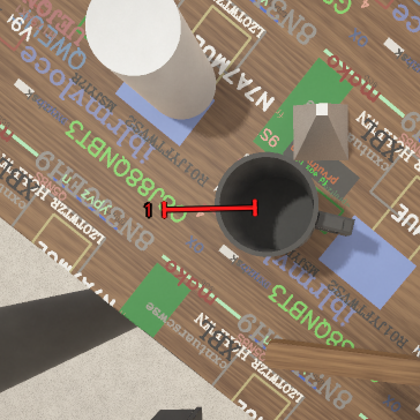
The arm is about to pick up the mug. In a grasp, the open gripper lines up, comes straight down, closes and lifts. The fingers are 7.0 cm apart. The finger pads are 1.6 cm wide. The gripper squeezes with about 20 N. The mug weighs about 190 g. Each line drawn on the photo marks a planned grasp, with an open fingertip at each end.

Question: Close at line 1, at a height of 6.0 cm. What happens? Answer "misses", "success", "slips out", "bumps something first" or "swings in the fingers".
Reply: success
